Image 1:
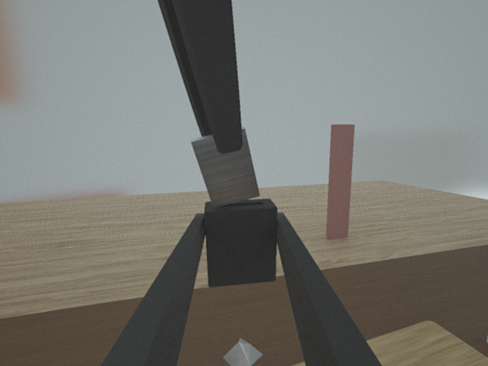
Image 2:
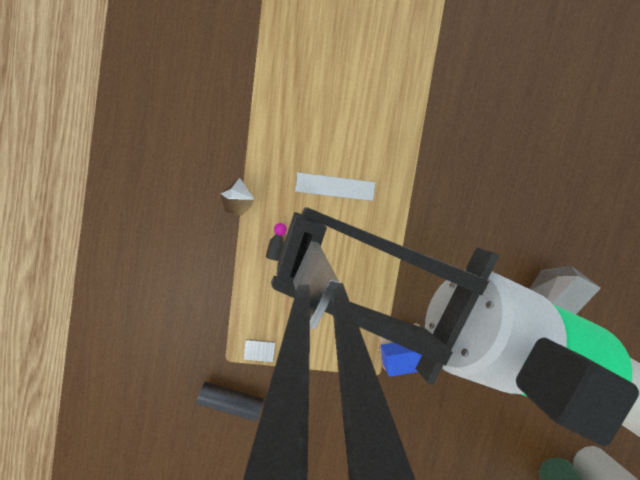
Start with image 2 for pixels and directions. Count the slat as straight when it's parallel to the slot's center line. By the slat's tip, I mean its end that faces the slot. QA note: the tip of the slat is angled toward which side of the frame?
Left
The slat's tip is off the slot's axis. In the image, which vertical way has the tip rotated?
Up
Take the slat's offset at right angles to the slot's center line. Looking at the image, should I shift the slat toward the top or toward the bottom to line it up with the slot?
Shift it toward the top of the image.
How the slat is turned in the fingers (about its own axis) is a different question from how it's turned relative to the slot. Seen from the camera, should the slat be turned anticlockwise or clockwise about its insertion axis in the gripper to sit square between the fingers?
Anticlockwise
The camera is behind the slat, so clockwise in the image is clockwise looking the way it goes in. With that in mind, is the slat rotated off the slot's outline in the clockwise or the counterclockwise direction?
It's rotated off in the clockwise direction.
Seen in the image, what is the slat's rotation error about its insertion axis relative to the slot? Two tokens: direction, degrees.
clockwise 3
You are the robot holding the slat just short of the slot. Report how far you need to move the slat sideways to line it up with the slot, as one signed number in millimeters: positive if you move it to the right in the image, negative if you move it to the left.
-2 mm
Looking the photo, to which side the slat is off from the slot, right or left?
Right
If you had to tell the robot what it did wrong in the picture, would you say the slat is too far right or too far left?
I'd say it's too far right.
